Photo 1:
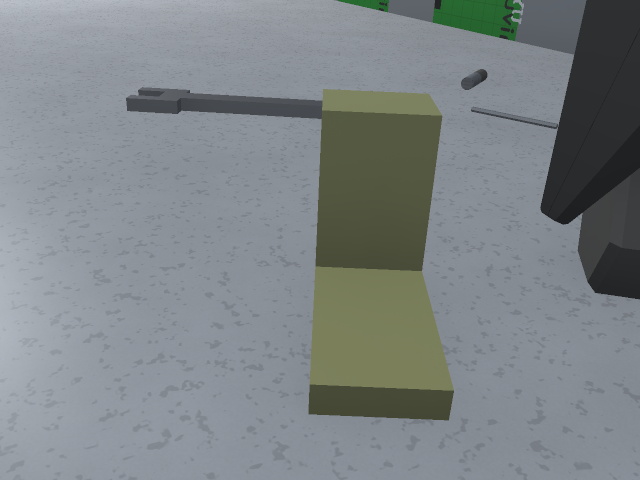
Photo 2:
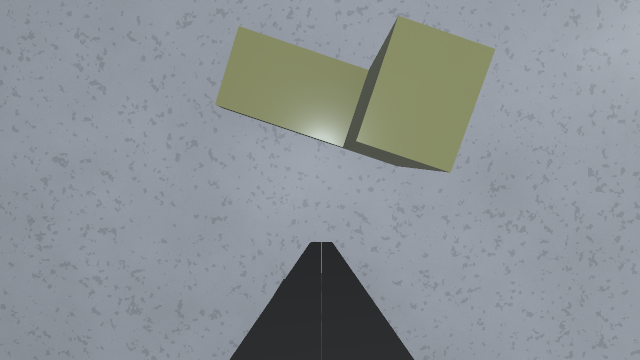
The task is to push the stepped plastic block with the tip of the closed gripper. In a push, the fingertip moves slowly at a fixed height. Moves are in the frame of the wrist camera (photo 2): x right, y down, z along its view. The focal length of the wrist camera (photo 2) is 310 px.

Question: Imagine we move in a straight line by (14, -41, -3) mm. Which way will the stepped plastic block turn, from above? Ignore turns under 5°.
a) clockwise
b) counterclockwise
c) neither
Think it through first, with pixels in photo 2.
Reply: The push goes from (321, 245) to (356, 140).
In photo 2, it goes mostly up.
The center of mass is at (367, 105).
The push's line passes through the center of mass.
Pushing up, through the center of mass, slides it with almost no turn.
Answer: c

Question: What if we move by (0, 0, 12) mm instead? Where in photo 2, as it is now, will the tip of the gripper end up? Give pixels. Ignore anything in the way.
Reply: (321, 240)

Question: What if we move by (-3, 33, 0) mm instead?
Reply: (314, 328)

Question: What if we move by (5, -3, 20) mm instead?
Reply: (330, 229)

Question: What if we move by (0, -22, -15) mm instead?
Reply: (322, 193)

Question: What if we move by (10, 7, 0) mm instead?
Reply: (346, 264)

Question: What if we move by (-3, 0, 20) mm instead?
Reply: (314, 236)
